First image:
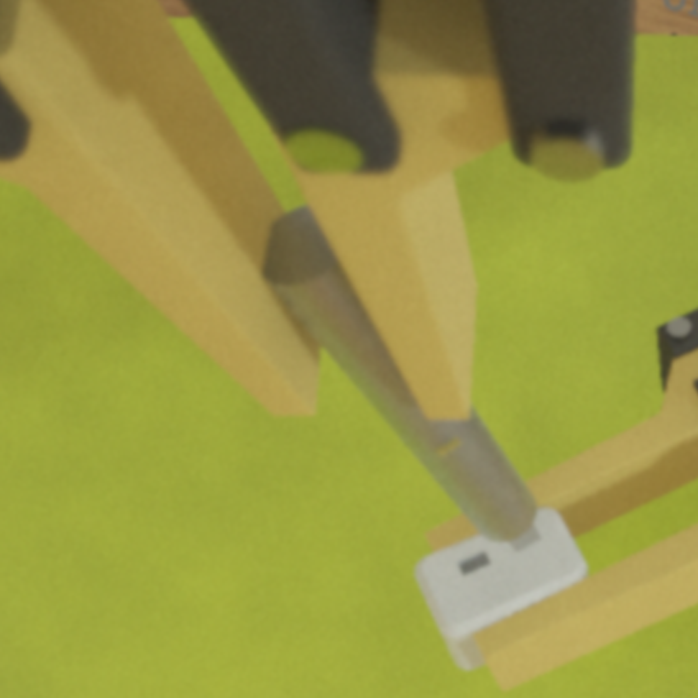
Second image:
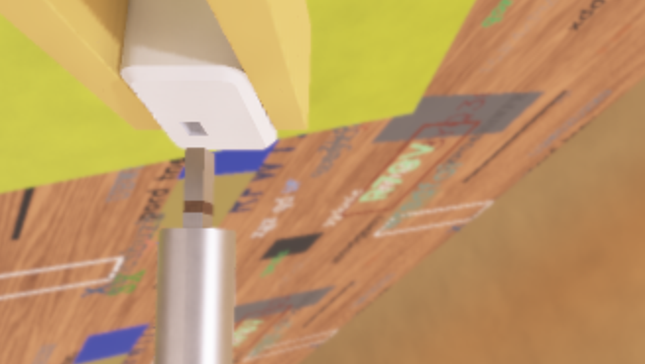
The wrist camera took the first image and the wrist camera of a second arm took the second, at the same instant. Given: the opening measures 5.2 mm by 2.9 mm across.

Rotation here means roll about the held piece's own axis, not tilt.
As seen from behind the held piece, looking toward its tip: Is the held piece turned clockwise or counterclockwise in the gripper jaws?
Counterclockwise
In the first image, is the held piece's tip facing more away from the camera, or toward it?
Away
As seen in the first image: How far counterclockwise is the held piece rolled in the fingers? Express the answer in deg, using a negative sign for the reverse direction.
+29
